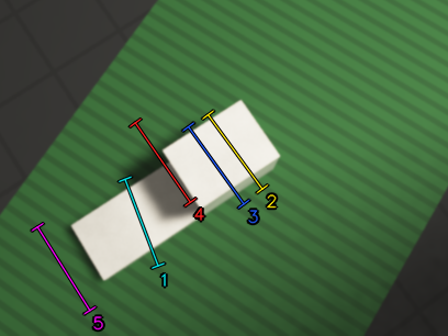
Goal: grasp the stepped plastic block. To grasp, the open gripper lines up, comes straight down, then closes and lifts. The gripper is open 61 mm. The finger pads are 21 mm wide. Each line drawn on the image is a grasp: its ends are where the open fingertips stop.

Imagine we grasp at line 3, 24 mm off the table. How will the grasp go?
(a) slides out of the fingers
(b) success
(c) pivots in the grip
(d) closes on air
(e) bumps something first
b
